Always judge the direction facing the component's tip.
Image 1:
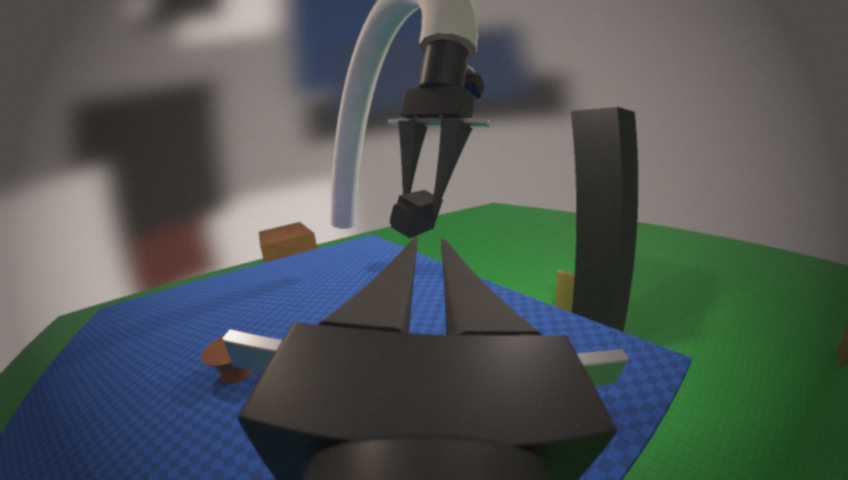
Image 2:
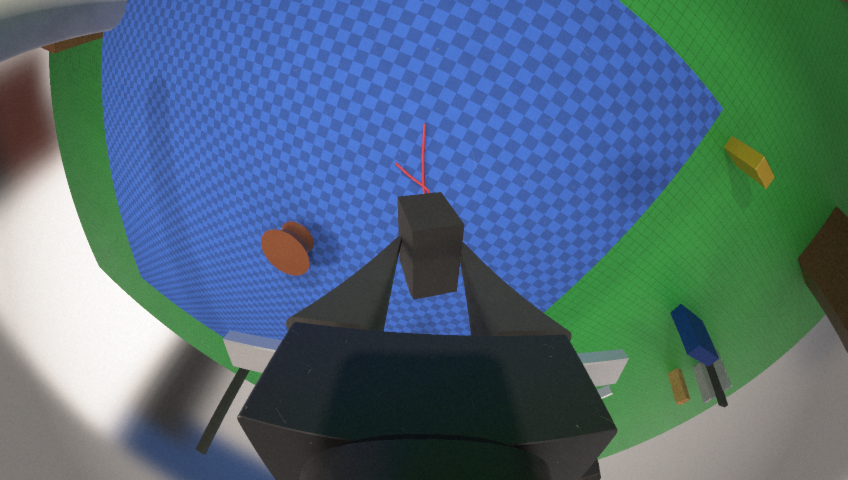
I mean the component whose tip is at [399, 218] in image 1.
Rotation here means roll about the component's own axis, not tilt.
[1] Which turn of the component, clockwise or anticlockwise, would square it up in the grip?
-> Anticlockwise
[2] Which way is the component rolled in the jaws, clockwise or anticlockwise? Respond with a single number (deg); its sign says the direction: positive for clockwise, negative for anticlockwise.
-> 17
